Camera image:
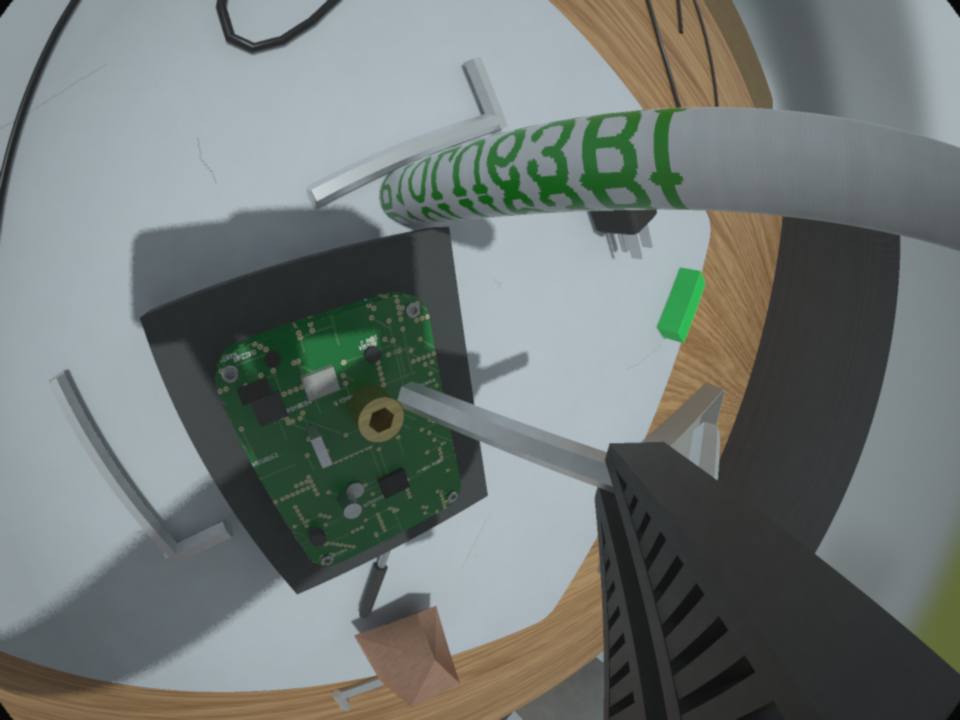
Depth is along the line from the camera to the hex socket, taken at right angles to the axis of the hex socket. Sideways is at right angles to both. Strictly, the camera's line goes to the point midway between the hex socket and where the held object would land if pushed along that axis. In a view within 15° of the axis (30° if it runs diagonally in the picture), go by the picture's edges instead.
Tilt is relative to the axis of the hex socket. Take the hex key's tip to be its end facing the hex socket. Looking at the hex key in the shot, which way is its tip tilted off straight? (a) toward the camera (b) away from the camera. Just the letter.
a
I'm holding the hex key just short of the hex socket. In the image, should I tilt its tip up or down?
Up
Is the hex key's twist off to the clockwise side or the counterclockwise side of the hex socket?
clockwise
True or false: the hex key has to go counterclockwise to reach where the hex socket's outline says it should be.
True.
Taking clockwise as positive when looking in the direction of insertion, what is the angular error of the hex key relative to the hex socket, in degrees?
6°
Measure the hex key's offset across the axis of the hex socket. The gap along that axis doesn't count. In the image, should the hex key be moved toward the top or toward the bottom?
Bottom
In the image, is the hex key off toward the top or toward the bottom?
Top
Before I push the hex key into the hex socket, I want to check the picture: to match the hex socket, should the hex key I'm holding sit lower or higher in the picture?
lower
